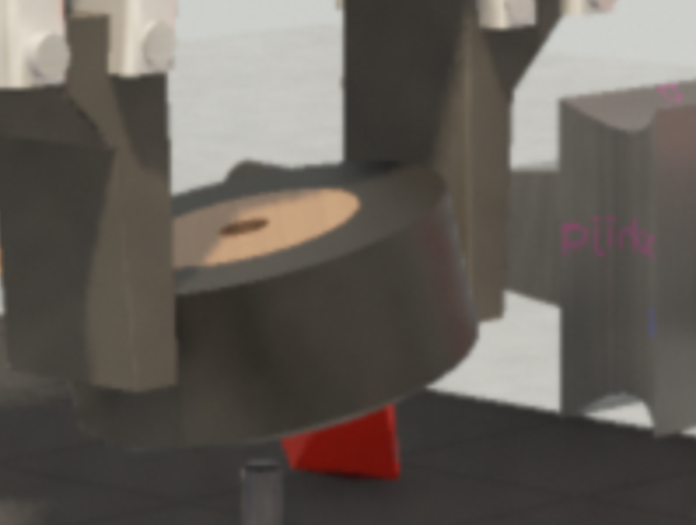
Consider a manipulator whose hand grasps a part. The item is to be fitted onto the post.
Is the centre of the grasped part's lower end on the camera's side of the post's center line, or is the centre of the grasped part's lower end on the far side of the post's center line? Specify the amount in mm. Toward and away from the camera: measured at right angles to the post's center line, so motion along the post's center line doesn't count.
2.3 mm to the far side

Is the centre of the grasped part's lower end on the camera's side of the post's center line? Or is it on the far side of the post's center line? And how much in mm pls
2.3 mm to the far side
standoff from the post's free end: 8.9 mm
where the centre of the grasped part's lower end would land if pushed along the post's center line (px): (282, 458)

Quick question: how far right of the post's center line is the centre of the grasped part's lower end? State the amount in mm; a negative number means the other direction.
2.4

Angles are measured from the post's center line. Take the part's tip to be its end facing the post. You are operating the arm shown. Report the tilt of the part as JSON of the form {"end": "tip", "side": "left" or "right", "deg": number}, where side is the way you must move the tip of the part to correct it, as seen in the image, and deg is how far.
{"end": "tip", "side": "left", "deg": 12.3}

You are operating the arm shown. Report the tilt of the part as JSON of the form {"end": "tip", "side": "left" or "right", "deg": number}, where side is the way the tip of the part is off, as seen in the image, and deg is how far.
{"end": "tip", "side": "right", "deg": 12.3}
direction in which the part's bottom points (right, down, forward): [0.17, 0.92, 0.36]
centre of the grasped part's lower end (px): (281, 379)
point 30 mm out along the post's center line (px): (256, 193)

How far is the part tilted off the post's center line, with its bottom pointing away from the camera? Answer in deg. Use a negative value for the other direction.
6.0
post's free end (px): (261, 462)
